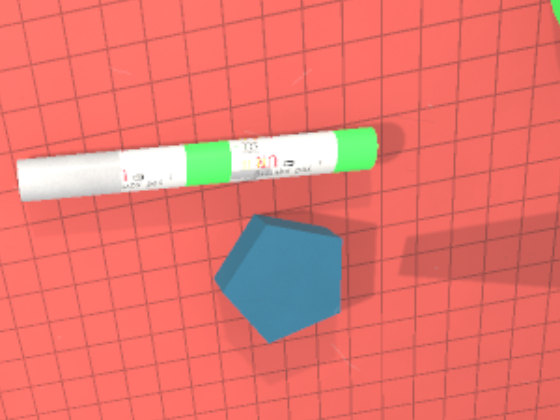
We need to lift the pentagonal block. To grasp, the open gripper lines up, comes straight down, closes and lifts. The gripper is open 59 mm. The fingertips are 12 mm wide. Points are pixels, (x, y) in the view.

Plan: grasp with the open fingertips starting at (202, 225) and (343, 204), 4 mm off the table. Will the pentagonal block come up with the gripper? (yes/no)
no
